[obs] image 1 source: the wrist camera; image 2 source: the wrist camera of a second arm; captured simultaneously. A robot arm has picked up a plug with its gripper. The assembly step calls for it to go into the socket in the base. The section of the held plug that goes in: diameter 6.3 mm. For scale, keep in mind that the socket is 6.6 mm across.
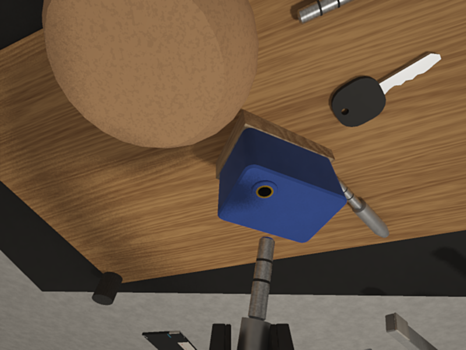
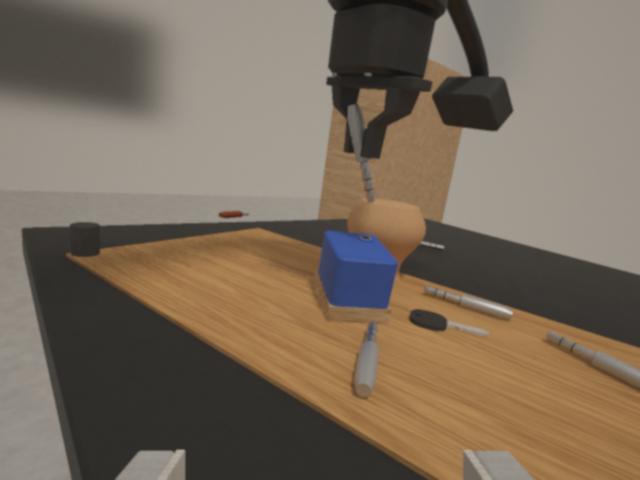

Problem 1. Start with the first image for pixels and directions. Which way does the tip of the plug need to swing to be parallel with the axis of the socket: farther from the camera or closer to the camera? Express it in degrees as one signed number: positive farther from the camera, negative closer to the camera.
17
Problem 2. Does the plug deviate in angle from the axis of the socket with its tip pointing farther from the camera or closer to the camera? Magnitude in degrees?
closer, 17°
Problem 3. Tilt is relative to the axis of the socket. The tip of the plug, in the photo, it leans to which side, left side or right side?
right
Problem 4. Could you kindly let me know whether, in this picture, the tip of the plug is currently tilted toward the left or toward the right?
The tip is tilted toward the right.
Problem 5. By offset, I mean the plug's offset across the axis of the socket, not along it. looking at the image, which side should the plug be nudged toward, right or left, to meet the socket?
right
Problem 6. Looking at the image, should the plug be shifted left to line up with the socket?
No
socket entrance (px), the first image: [264, 191]
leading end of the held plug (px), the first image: [267, 238]
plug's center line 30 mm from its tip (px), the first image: [256, 320]
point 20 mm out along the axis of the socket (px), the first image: [268, 224]
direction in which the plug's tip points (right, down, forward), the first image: [0.19, -0.84, 0.51]
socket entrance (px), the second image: [365, 237]
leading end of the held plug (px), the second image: [371, 201]
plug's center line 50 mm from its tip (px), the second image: [358, 131]
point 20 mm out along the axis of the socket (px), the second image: [371, 211]
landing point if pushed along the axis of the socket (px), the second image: [364, 237]
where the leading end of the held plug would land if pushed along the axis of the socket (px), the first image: [262, 192]
